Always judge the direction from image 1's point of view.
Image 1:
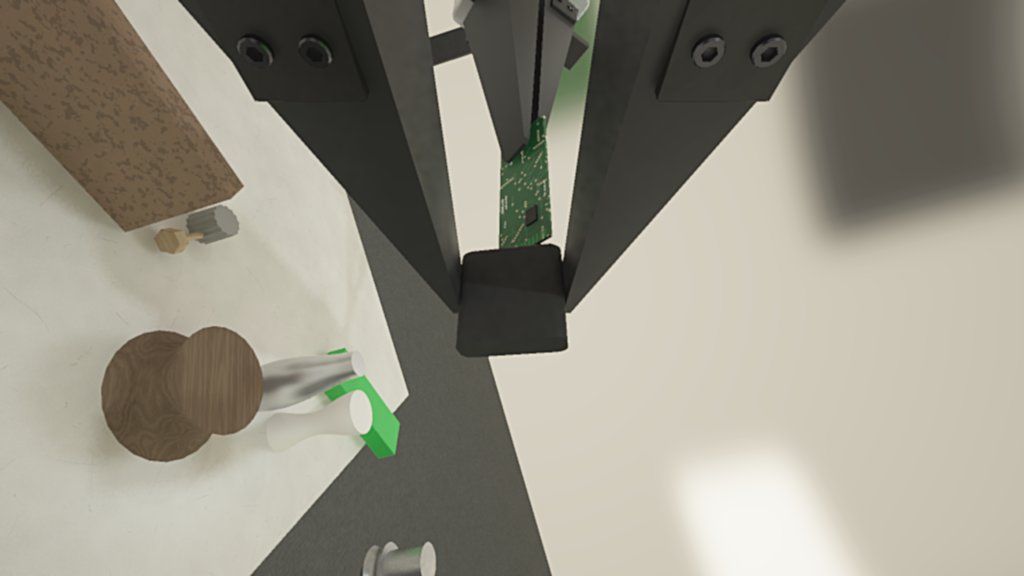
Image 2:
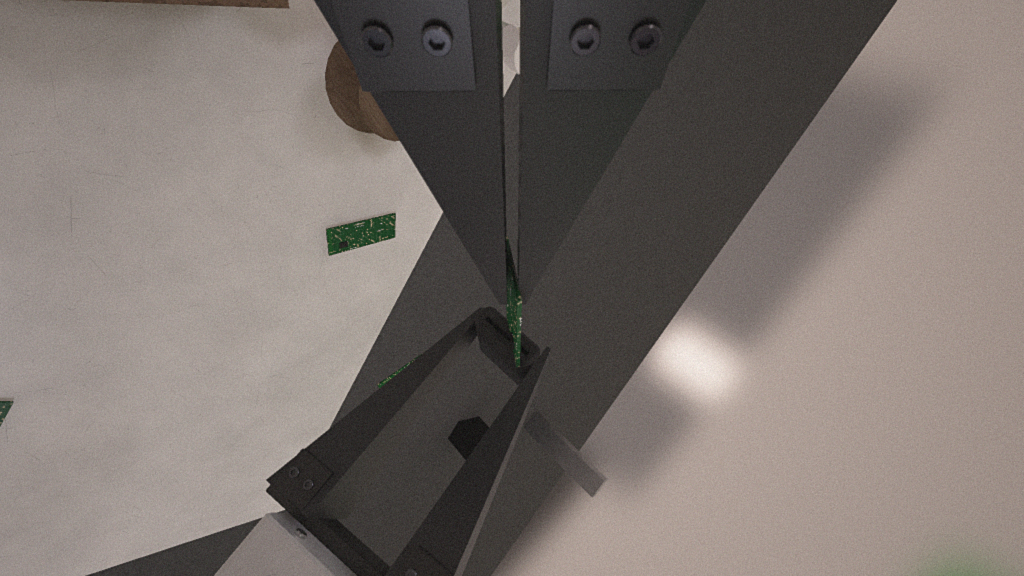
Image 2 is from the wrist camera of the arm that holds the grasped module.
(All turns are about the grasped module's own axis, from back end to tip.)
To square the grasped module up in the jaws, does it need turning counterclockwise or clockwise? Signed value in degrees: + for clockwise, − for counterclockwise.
-10
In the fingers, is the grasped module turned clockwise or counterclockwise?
clockwise
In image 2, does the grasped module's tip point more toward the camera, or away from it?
away
